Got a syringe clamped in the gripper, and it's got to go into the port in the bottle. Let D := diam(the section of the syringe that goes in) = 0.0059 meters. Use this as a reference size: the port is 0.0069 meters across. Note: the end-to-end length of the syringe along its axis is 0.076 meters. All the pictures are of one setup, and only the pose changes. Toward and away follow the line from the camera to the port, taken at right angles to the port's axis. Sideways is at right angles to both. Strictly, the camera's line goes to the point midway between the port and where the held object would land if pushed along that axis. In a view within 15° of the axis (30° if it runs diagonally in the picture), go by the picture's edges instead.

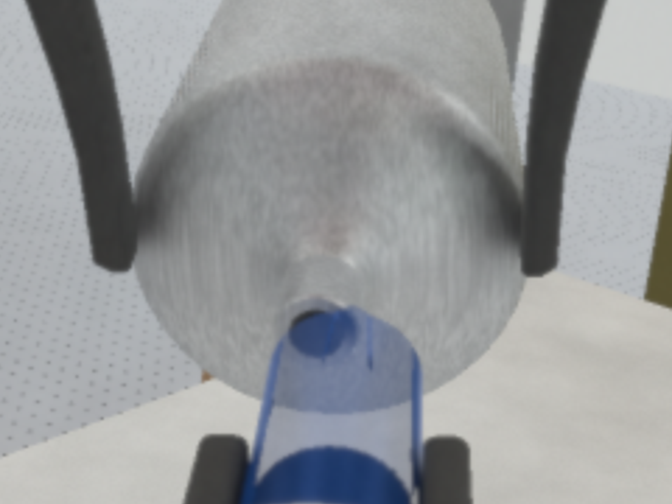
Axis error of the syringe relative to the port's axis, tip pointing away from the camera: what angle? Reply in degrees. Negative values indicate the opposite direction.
0
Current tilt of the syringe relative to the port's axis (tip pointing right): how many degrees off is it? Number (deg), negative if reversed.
0
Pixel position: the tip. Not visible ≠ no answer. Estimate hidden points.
[351, 322]
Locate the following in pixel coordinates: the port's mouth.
[316, 334]
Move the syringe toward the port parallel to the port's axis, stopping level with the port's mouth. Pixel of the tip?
[351, 321]

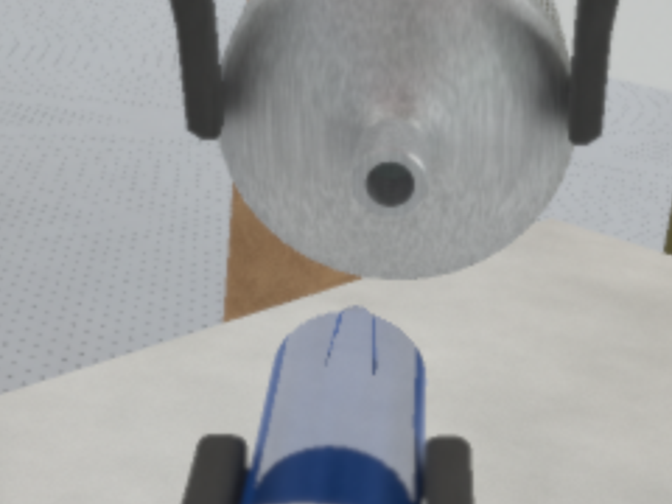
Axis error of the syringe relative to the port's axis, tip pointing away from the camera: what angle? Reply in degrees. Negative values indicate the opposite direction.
0
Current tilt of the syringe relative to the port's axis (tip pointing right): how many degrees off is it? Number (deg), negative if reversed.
0
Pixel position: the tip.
[356, 322]
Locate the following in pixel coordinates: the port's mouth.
[390, 184]
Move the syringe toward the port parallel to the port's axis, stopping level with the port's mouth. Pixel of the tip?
[367, 225]

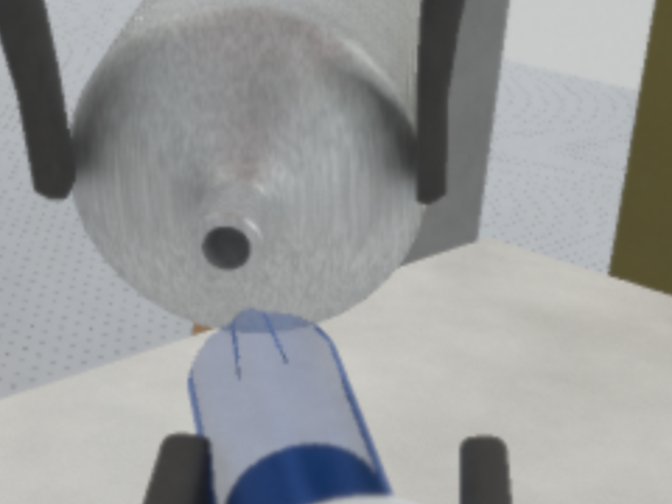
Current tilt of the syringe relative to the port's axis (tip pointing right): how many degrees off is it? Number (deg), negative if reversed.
-14
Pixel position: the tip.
[250, 325]
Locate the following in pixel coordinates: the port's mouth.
[226, 248]
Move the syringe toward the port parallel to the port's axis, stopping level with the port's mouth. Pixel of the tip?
[272, 232]

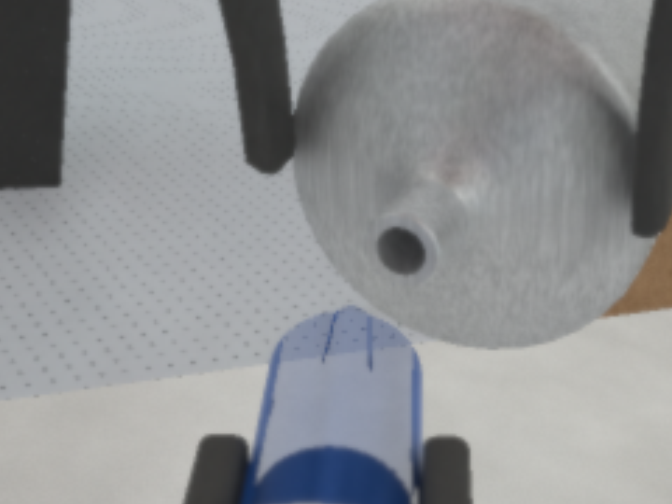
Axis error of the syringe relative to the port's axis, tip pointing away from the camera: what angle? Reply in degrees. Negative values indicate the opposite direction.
13
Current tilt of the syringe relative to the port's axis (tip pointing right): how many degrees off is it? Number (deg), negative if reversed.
-17
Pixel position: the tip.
[351, 322]
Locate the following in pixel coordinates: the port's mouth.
[400, 251]
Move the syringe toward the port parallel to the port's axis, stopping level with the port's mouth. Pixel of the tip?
[394, 273]

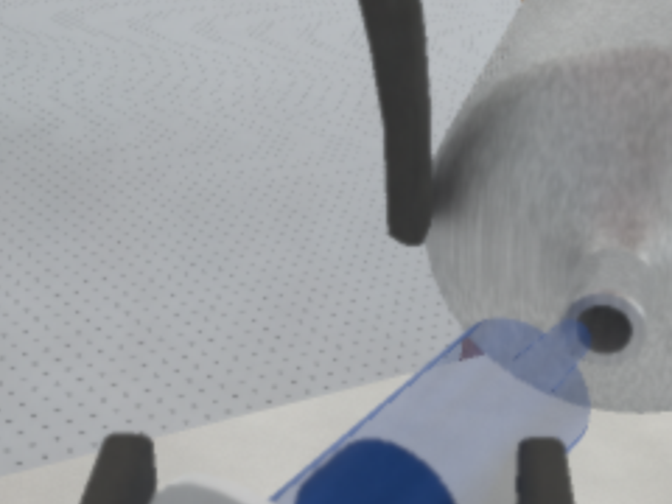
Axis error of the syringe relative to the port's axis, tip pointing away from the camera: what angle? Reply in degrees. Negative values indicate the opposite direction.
-4
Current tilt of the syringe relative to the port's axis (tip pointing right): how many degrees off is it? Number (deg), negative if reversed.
20
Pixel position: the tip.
[573, 336]
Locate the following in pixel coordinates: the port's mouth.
[603, 329]
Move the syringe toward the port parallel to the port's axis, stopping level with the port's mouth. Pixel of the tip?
[576, 325]

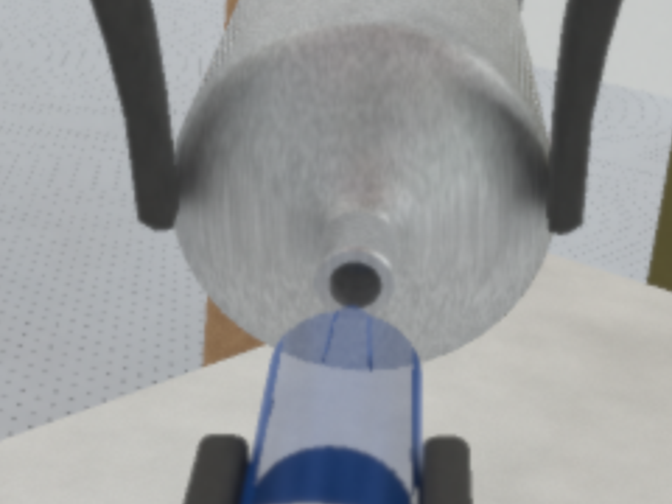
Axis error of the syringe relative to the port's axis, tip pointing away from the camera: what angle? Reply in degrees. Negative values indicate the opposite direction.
0
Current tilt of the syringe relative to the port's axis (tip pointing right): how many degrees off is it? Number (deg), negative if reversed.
0
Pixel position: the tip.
[351, 322]
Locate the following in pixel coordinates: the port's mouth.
[355, 285]
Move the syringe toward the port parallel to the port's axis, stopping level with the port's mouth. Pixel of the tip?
[355, 285]
